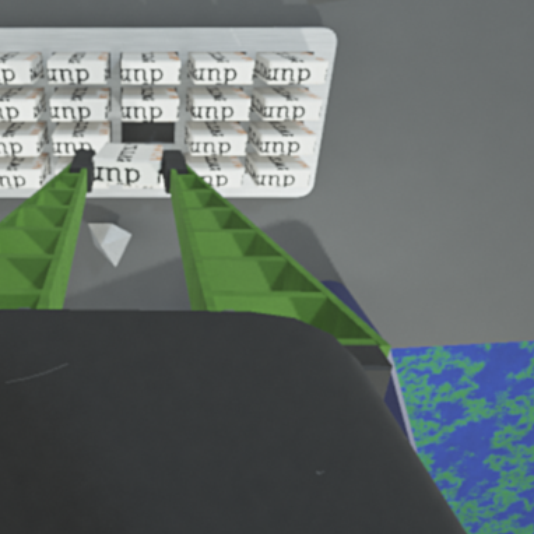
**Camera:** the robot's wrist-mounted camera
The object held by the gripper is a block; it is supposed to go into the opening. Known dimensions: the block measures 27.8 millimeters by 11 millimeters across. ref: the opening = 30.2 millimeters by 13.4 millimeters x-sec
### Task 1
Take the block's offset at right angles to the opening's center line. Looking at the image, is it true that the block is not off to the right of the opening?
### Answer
Yes

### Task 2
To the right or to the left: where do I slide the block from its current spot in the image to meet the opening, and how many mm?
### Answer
To the right, 8 mm

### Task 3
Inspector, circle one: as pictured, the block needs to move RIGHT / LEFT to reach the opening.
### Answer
Right

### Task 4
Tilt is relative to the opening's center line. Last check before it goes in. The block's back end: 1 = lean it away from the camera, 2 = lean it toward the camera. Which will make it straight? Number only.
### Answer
1

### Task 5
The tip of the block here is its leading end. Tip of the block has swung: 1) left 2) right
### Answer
2

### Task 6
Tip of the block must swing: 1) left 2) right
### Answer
1

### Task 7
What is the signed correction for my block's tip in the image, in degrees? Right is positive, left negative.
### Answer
-6°
